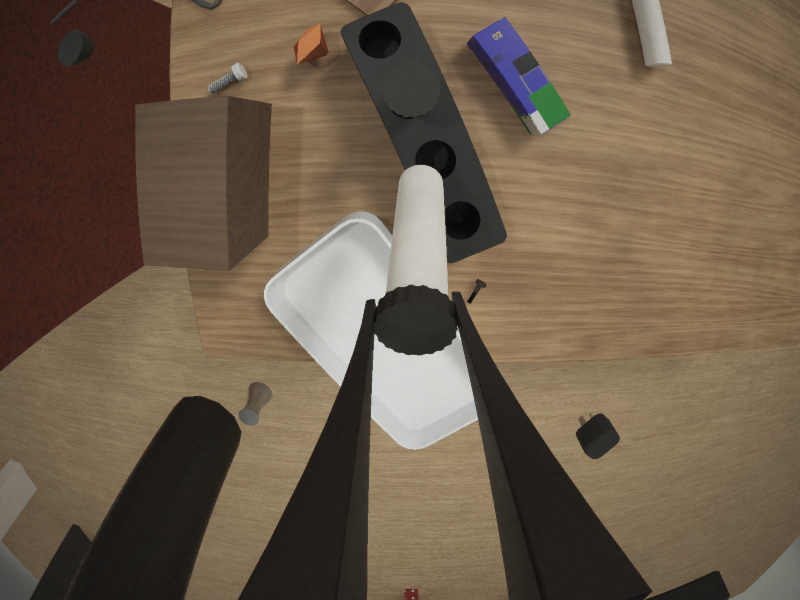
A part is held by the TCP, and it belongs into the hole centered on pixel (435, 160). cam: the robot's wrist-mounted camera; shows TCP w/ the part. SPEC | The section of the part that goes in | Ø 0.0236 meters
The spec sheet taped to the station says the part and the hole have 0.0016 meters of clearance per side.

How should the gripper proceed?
Tilt the part's rear end 3.6° right and 22.4° toward the top of the picture, pivoting on its leading end. Shift the part 12.0 mm right and 9.8 mm toward the top of the picture. Then push it straight in.
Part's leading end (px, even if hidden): [421, 183]
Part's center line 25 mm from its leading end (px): [420, 208]
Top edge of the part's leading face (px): [421, 166]
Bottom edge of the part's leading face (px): [420, 199]
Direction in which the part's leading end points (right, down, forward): [0.06, -0.72, 0.69]
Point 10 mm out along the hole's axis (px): [437, 161]
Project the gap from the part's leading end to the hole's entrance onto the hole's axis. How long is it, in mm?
Hard to tell from nearly end-on: about 40 to 68 mm. A look from the side would help.
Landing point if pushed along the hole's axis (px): [417, 174]
